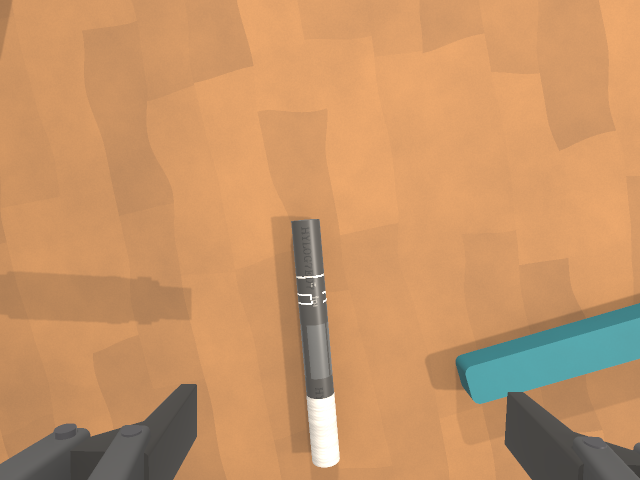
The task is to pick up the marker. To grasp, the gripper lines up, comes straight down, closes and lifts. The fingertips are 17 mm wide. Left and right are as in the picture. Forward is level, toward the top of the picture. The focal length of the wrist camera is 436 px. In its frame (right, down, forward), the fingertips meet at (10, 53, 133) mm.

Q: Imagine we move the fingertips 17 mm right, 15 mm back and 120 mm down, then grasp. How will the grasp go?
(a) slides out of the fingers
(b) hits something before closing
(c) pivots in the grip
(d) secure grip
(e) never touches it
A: d

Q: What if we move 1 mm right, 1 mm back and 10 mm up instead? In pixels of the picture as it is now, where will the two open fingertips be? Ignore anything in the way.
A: (191, 429) and (524, 438)

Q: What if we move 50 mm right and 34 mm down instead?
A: (353, 369) and (599, 375)

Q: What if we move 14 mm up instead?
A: (181, 434) and (528, 443)
